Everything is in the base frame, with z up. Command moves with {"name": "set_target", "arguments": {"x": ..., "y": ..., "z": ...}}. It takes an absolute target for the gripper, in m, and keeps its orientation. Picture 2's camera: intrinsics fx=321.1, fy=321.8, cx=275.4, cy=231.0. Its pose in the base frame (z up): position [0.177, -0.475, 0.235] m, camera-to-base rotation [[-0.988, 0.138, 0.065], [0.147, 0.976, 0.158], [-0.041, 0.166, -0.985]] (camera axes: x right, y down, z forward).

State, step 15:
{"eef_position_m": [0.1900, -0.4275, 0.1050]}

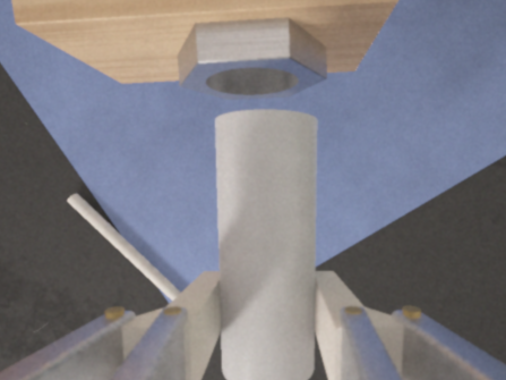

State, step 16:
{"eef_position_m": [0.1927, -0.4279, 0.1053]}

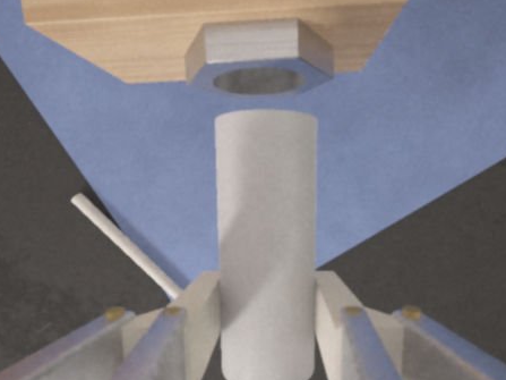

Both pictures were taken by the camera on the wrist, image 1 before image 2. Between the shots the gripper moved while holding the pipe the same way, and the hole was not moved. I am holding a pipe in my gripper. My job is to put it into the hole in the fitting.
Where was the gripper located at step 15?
[0.1900, -0.4275, 0.1050]
